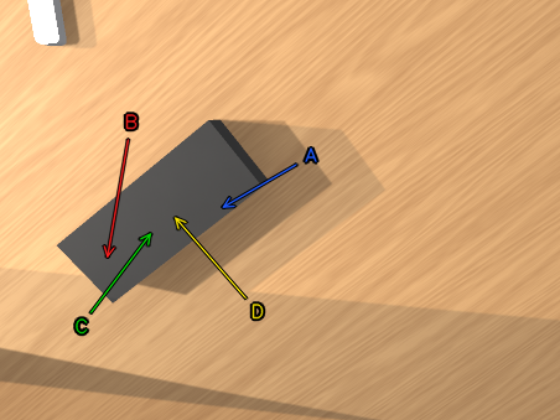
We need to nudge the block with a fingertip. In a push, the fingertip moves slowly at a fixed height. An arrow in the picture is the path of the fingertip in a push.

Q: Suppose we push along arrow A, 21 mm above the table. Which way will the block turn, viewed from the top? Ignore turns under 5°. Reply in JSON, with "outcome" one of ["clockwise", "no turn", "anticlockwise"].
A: {"outcome": "clockwise"}
